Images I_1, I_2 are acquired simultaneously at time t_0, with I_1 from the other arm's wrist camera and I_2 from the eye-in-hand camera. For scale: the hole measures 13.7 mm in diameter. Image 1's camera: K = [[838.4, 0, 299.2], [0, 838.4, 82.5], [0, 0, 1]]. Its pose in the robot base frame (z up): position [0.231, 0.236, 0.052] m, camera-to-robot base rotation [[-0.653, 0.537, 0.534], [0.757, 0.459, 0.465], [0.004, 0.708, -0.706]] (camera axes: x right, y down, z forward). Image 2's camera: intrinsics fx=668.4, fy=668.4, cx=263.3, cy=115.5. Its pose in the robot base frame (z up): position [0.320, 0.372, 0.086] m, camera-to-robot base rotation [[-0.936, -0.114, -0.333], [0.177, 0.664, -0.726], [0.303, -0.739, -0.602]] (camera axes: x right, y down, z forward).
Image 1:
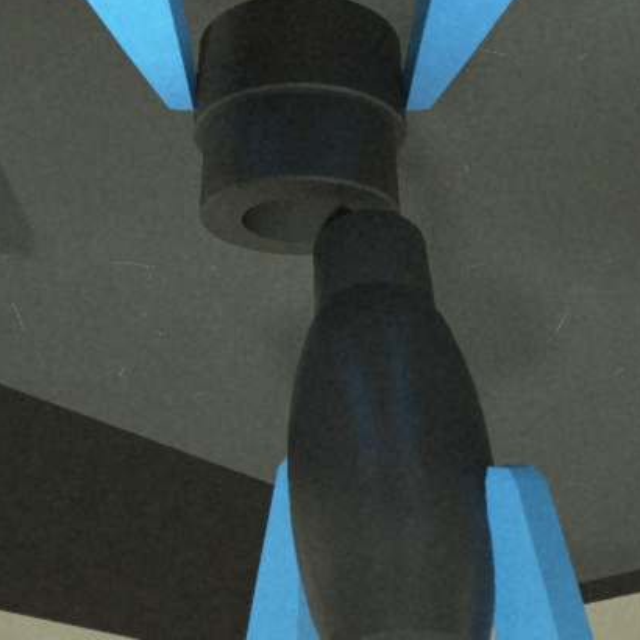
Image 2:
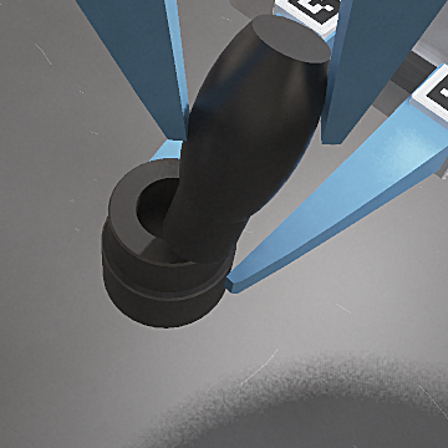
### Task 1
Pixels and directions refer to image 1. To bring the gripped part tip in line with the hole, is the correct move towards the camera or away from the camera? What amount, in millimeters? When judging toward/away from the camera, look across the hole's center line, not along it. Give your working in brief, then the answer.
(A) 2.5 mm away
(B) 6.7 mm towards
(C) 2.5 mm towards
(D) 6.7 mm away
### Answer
Image 1: tip at (368, 246), hole at (299, 221)
Image 2: tip at (197, 236), hole at (173, 207)
Let g be the gap along the axis, d the offset away from image 1's camera, and s the offset to the right in image 1
s ≈ 8.1 mm
In image 1 it looks 2.9 mm out along the axis: 0.93 g + 0.38 d - 0.02 s = 2.9
In image 2 it looks -4.7 mm out along the axis: 0.53 g - 0.66 d - 0.53 s = -4.7
Solving: g = 2.3 mm, d = 2.5 mm
=> C

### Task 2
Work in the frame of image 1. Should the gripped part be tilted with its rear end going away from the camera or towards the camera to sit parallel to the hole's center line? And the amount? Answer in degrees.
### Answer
away, 20°

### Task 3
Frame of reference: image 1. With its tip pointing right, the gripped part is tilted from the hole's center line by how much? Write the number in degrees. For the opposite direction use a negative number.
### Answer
-1

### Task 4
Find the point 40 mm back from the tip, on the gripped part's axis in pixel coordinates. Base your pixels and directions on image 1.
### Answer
(404, 625)

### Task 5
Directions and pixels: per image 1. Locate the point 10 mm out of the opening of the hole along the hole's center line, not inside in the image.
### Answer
(299, 304)

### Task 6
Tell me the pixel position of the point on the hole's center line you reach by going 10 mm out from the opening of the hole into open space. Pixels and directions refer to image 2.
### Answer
(176, 177)

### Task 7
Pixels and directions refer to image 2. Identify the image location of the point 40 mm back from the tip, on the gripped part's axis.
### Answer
(285, 51)

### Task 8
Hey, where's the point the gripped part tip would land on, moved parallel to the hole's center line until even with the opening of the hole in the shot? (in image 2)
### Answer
(196, 243)

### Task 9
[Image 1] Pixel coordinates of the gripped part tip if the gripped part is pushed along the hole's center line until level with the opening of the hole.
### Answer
(368, 227)

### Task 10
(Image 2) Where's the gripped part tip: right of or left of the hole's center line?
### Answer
right

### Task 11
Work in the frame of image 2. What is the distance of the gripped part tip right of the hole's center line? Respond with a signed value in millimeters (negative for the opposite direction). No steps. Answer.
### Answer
5.1
